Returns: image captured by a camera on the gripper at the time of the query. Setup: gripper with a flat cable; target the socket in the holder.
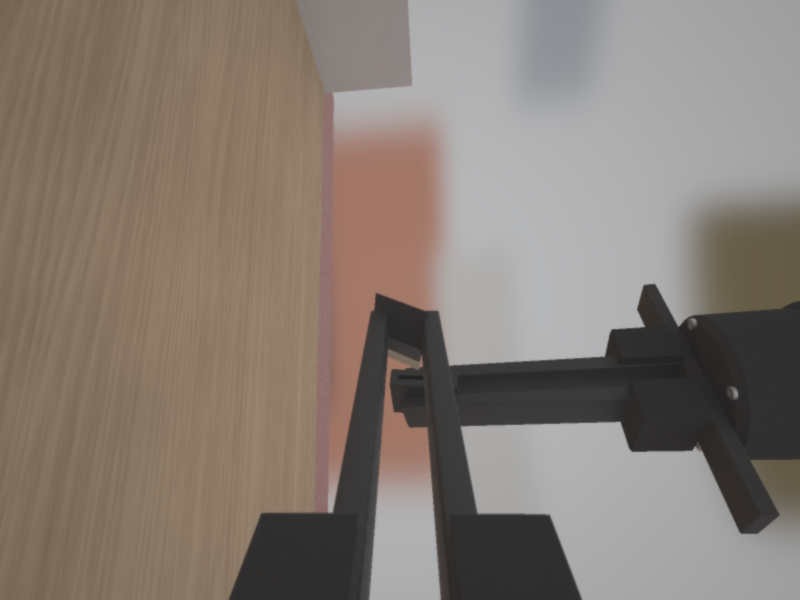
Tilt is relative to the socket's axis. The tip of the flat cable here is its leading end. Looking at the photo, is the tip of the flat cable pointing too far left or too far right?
It's pointing too far left.

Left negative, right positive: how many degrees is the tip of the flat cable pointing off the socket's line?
-11°

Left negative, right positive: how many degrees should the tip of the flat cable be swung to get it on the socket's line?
11°

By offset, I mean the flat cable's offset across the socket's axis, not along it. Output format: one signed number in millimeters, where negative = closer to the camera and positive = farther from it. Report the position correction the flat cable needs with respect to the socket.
3.9

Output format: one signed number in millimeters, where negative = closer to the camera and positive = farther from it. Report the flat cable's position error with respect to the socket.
-3.9

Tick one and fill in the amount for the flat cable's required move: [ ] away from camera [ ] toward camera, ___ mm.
Away from camera, 3.9 mm

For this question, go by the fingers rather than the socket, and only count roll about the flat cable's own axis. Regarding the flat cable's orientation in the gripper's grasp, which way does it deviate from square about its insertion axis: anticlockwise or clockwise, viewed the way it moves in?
Clockwise

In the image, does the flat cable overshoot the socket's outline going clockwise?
Yes.

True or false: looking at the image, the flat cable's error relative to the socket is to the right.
False

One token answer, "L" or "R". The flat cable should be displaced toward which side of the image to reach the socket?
R

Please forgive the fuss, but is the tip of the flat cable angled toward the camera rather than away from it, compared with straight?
Yes

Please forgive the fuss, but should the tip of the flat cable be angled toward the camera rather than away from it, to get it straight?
No
